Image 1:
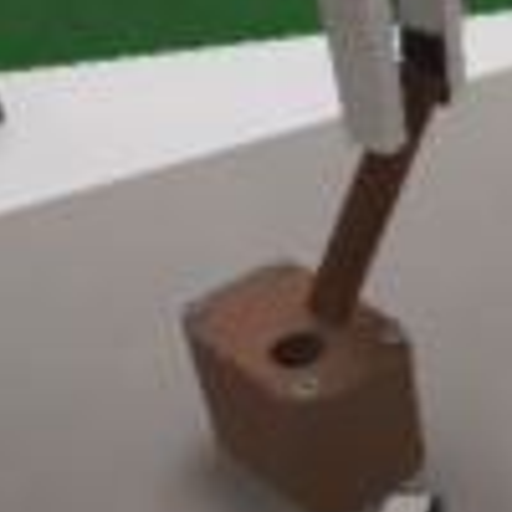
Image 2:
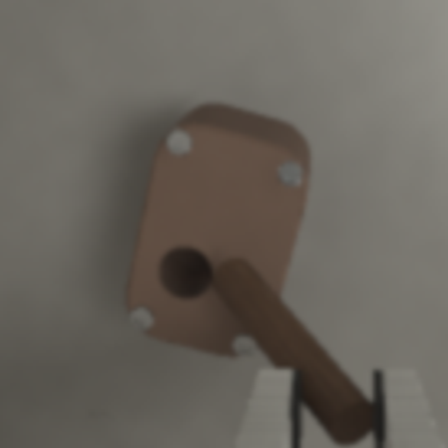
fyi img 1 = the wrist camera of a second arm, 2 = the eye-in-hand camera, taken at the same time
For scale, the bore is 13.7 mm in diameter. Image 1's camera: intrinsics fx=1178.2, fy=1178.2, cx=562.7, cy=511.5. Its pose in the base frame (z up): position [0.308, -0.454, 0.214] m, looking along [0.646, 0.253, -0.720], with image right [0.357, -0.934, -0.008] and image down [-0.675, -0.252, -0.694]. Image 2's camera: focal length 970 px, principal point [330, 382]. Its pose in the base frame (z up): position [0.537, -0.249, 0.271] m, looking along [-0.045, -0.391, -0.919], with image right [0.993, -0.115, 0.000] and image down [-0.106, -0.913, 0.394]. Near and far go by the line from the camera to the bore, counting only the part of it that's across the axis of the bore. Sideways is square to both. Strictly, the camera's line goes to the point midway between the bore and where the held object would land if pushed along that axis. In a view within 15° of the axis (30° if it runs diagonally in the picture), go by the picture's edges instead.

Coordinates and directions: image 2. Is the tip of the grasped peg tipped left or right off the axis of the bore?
Left
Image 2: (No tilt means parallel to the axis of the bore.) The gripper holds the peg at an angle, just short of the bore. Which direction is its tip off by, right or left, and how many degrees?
Left, 32 degrees
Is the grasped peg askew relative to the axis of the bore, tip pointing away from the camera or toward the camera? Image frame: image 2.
Toward
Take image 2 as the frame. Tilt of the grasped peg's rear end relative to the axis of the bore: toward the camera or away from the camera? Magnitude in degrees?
Away, 3 degrees
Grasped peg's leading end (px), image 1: [326, 313]
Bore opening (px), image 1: [297, 350]
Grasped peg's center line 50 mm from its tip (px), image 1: [403, 119]
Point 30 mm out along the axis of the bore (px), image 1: [274, 242]
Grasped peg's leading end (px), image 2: [232, 278]
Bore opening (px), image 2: [185, 273]
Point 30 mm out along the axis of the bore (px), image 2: [166, 312]
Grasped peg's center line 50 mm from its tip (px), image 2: [328, 393]
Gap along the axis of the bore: 3.1 mm
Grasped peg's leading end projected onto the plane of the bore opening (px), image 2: [233, 274]
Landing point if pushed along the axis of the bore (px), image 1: [327, 323]
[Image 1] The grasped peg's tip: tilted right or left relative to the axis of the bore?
Left
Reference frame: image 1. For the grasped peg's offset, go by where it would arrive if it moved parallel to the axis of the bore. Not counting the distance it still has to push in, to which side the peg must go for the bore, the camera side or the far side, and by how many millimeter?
To the camera side, 8.6 mm.
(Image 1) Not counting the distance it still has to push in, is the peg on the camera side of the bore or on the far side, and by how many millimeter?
On the far side, 8.6 mm.
